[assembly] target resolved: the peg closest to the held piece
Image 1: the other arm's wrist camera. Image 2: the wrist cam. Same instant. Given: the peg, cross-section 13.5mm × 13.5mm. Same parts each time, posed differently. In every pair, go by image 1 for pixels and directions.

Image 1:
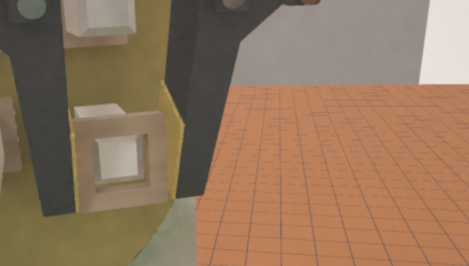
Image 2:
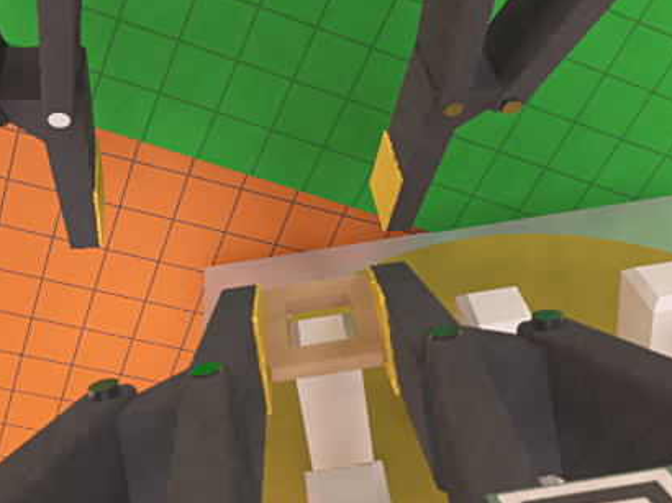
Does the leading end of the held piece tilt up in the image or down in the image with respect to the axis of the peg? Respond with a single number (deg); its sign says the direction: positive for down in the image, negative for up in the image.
0
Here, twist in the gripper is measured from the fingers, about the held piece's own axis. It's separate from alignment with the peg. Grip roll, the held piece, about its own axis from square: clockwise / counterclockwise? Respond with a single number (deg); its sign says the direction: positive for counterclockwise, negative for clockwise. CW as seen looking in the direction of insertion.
0
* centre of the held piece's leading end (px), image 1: (118, 159)
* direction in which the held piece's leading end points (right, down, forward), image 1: [-0.25, -0.32, 0.92]

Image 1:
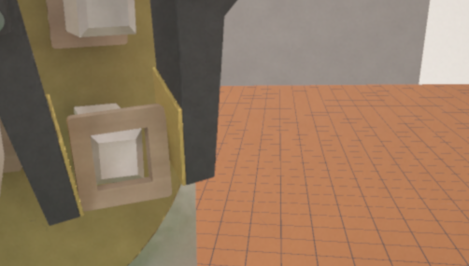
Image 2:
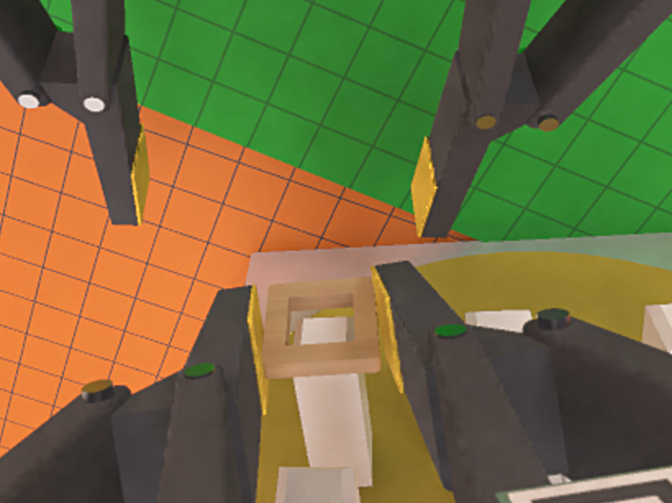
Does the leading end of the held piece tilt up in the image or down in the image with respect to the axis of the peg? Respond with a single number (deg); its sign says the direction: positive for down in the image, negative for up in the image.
1
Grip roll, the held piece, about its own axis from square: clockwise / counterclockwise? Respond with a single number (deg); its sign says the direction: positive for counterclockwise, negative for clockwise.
-7
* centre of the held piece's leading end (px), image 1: (119, 155)
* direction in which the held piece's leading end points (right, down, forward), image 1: [-0.25, -0.31, 0.92]

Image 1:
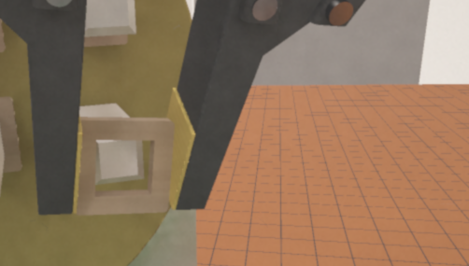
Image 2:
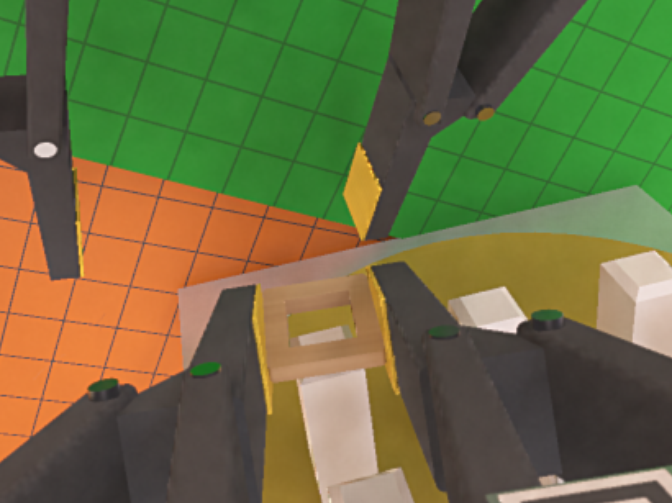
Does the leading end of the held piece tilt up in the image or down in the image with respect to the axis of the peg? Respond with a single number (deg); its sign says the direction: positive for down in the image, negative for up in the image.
0
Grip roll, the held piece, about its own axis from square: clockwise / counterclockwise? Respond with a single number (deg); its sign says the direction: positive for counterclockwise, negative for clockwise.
0
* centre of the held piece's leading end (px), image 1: (121, 163)
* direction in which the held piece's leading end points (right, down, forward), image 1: [-0.25, -0.32, 0.92]

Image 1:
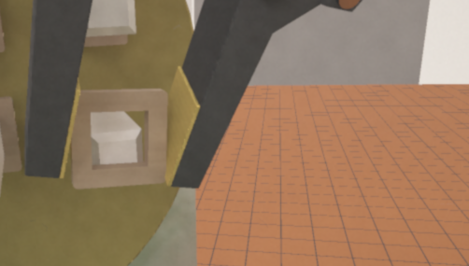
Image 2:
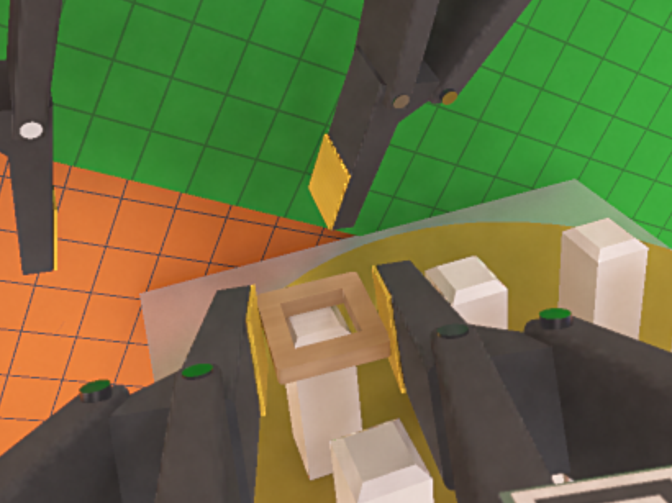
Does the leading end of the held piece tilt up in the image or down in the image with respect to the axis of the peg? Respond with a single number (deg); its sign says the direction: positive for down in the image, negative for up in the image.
0
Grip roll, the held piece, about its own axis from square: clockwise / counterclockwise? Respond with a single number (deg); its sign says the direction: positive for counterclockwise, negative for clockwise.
9
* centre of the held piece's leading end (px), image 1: (117, 136)
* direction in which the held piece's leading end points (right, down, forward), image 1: [-0.26, -0.31, 0.92]

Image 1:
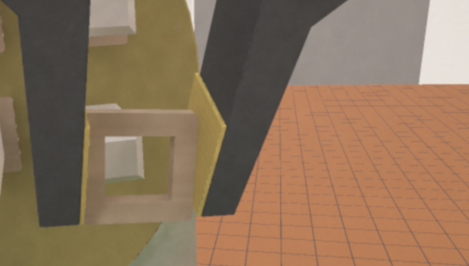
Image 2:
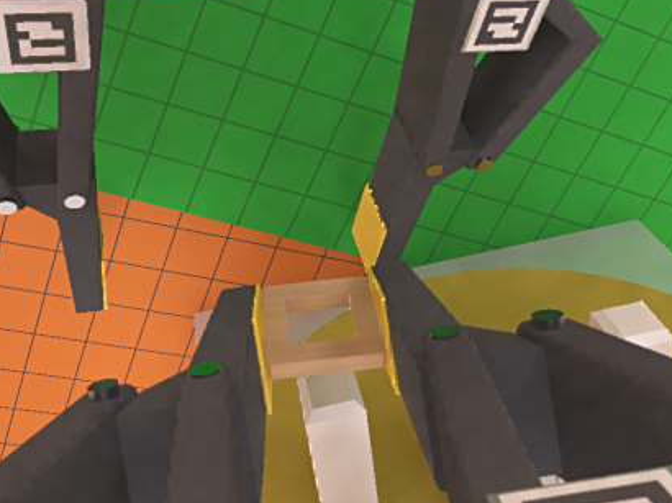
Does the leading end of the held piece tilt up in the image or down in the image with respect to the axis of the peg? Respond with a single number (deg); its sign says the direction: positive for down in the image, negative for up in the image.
0
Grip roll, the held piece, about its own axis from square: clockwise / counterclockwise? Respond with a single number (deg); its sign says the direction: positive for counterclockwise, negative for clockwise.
0
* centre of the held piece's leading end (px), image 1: (136, 164)
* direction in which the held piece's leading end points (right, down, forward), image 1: [-0.18, -0.33, 0.93]
